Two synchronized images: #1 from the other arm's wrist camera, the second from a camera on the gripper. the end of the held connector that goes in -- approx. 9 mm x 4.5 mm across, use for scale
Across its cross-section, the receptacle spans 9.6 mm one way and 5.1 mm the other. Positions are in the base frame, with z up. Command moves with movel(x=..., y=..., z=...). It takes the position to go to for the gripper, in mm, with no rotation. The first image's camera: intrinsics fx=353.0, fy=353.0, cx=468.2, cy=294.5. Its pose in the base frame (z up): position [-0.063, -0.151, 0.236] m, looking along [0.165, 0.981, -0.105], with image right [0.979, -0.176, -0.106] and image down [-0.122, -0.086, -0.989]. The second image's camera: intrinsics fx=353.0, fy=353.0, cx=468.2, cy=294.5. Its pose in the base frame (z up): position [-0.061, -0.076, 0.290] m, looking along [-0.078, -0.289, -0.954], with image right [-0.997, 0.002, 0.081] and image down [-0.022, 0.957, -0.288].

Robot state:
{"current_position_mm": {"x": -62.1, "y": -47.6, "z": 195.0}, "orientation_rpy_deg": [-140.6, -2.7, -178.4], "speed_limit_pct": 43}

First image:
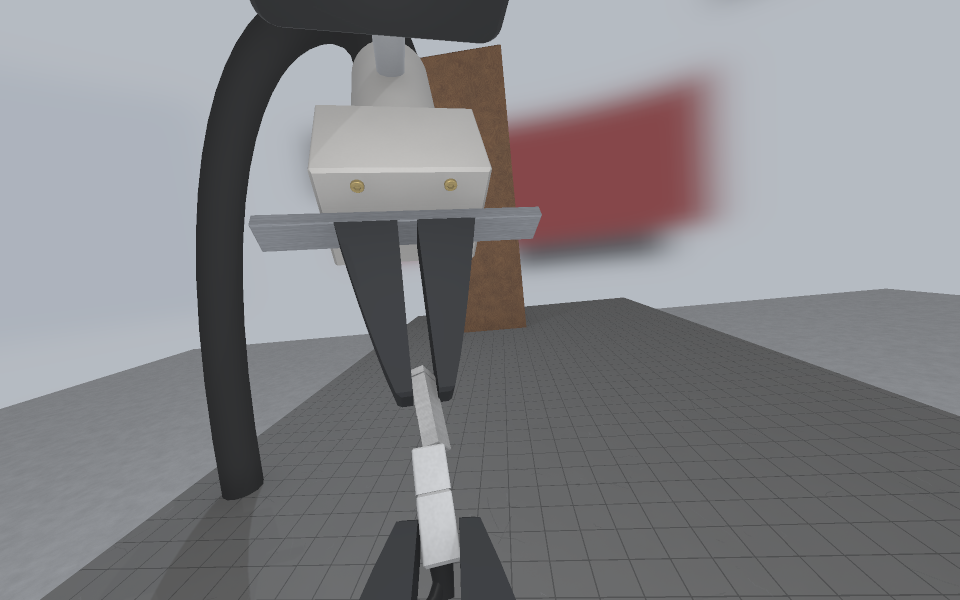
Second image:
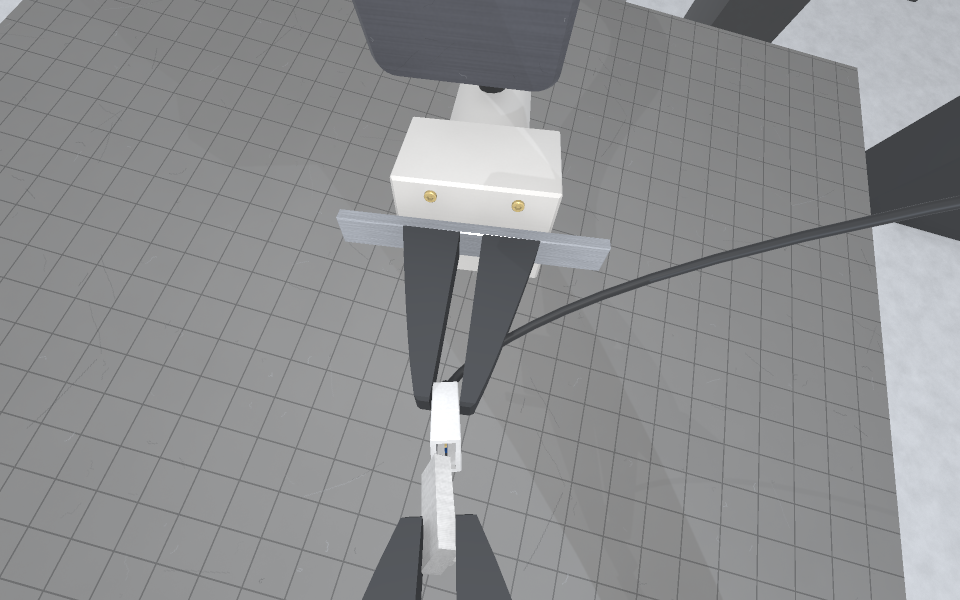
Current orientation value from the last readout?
[-140.6, -2.7, -178.4]
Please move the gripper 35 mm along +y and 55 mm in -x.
movel(x=-117.1, y=-12.6, z=195.0)
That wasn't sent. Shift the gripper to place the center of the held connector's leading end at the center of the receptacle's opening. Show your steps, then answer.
Now at {"x": -62.1, "y": -47.6, "z": 195.0}
Move by {"x": -2.7, "y": -2.1, "z": 1.1}
x: -62.1 - 2.7 = -64.8
y: -47.6 - 2.1 = -49.7
z: 195.0 + 1.1 = 196.1
So: movel(x=-64.8, y=-49.7, z=196.1)
